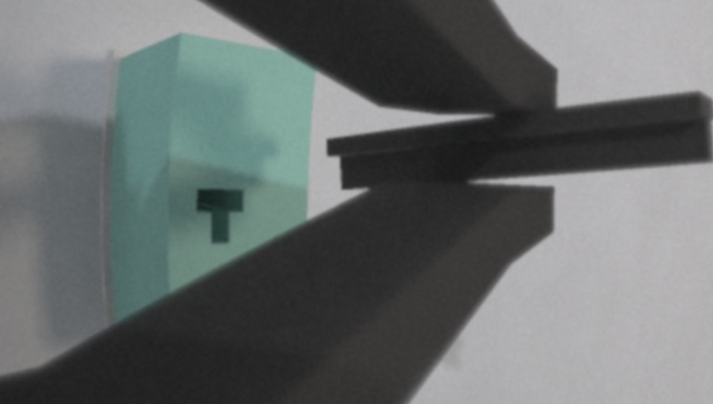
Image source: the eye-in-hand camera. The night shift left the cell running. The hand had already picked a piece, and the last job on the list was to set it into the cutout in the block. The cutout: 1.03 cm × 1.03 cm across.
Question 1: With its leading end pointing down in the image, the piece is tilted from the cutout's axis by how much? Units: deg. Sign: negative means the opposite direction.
8
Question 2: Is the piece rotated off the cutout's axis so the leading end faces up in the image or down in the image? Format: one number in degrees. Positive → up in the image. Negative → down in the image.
-8
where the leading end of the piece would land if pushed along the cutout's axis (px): (289,161)
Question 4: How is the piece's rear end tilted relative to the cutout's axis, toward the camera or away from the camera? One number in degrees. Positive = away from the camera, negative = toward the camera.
8
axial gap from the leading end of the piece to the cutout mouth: 19.5 mm
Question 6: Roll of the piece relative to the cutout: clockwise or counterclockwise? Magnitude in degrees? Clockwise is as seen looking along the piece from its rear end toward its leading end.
counterclockwise, 2 degrees
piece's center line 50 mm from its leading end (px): (608,138)
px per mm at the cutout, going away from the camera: 4.6
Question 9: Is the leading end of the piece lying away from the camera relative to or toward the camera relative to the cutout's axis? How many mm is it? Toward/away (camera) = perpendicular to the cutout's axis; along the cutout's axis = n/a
away, 14.2 mm
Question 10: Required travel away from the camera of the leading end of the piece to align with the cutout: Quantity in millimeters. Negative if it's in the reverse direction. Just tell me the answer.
-14.2
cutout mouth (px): (220,216)
